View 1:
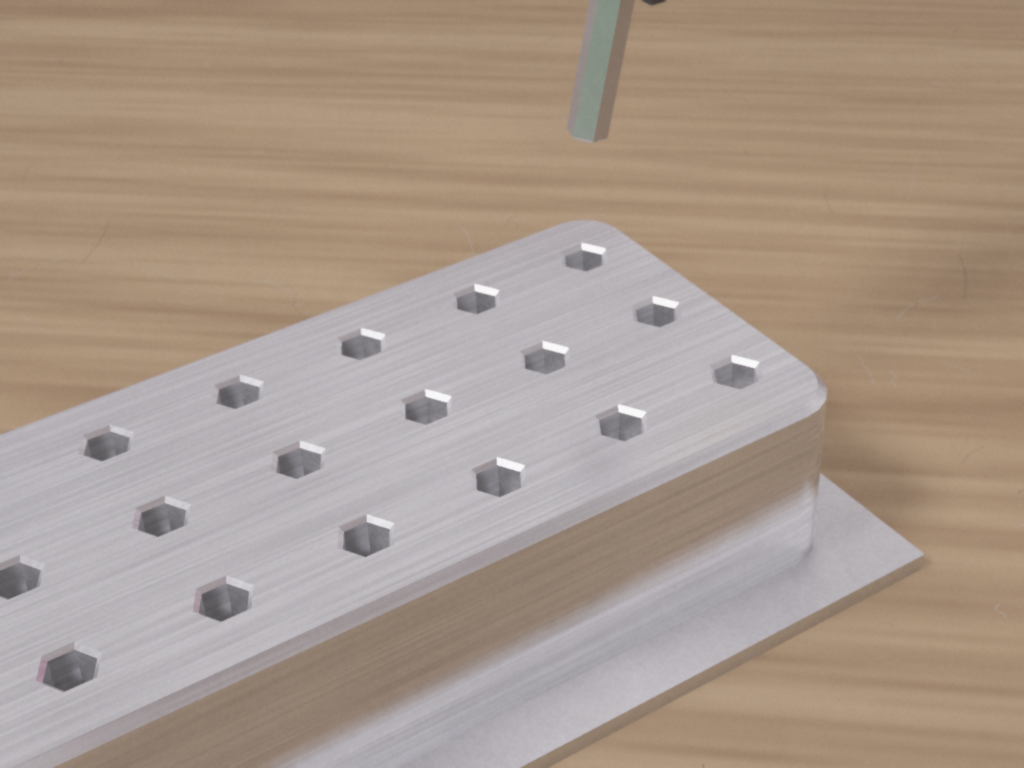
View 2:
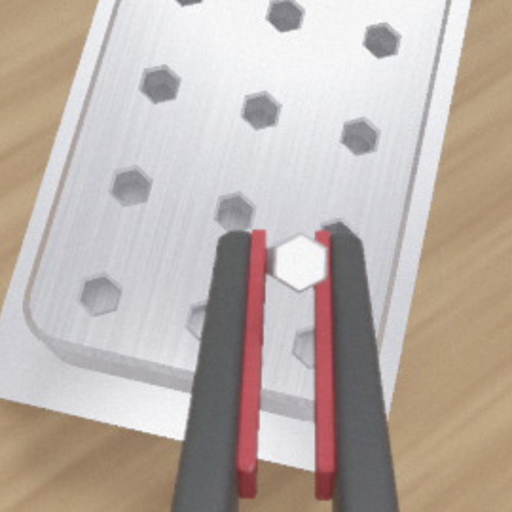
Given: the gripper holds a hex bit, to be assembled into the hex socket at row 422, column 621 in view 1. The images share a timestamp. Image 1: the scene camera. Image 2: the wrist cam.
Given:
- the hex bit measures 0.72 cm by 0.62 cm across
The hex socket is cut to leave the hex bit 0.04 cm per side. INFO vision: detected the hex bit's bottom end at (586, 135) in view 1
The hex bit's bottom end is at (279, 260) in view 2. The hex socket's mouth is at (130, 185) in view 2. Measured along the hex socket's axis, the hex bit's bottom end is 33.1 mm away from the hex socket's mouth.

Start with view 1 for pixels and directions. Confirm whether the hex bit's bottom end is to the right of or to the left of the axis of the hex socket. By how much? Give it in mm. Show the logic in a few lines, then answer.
Leading end at (586, 135), hex socket at (621, 422)
Gap along the axis ≈ 33.1 mm
Pushed straight in, it lands at (589, 300)
Its miss has a component of 30.9 px to the left
Scale that way ≈ 5.88 px/mm
Offset = 30.9 / 5.88 = 5.3 mm
=> 5.3 mm left
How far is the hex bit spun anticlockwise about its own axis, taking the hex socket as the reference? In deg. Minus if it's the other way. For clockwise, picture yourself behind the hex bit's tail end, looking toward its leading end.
12
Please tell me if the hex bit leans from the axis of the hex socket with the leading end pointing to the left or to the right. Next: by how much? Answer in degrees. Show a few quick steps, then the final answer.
Leading end at (586, 135)
20 mm back along its center line: (608, 20)
If it were straight, that would be at (584, 24)
The difference has a component of 23.9 px to the right
At about 6.22 px/mm, that's 23.9 / 6.22 = 3.8 mm
Its tail end leans asin(3.8 / 20) = 11° that way, so its leading end points to the left
=> 11° left
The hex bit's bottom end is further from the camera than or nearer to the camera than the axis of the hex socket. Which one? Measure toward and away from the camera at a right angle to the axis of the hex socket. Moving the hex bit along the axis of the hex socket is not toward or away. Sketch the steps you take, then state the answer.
View 1: leading end at (586, 135), hex socket at (621, 422)
View 2: leading end at (279, 260), hex socket at (130, 185)
Let g be the gap along the axis, d the offset away from view 1's camera, and s the offset to the right in view 1
s ≈ -5.3 mm
In view 1 it looks 48.0 mm out along the axis: 0.79 g + 0.61 d + 0.01 s = 48.0
In view 2 it looks -16.7 mm out along the axis: 0.31 g - 0.82 d - 0.48 s = -16.7
Solving: g = 33.1 mm, d = 36.0 mm
=> further
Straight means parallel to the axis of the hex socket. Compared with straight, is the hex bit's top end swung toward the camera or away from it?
The top end is swung away from the camera.
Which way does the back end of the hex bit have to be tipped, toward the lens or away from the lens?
Toward the lens
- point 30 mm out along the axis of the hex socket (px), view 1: (620, 266)
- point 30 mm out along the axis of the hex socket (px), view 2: (121, 134)
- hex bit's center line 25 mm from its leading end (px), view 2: (287, 261)
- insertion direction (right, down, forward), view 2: [-0.12, 0.23, 0.97]
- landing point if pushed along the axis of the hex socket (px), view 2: (263, 297)
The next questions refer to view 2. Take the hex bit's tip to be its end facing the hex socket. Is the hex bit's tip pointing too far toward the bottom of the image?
No
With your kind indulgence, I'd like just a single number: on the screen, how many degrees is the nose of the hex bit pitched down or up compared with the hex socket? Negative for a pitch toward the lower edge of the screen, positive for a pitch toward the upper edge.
+13°
